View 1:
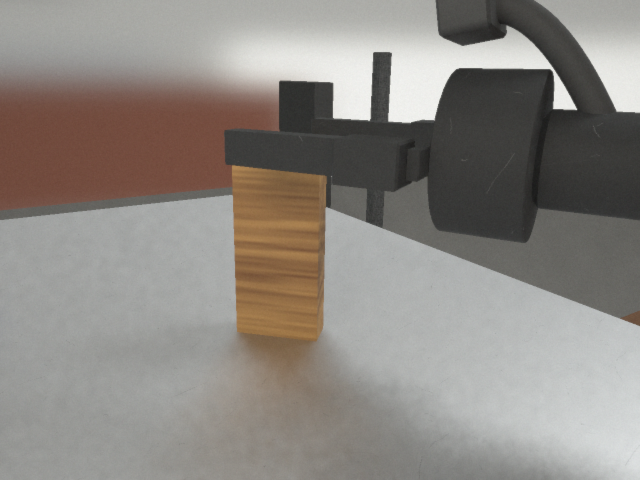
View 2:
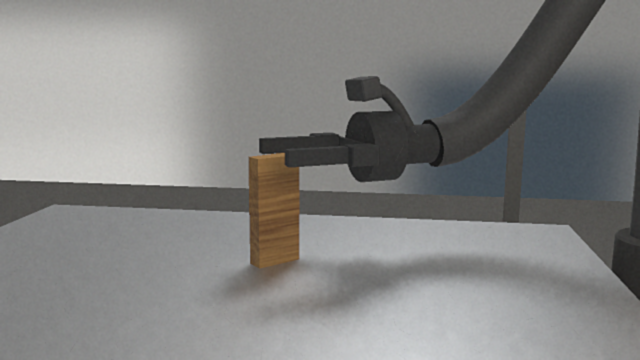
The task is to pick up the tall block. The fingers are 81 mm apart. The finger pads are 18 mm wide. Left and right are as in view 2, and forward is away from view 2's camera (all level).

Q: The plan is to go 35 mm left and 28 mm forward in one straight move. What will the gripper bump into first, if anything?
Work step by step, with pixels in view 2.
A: Path of the gripper's tip: (272, 151) to (242, 148)
Height above the table: 124 mm to 124 mm
After 30 mm, a finger hits the tall block at (264, 162).
Answer: The tall block
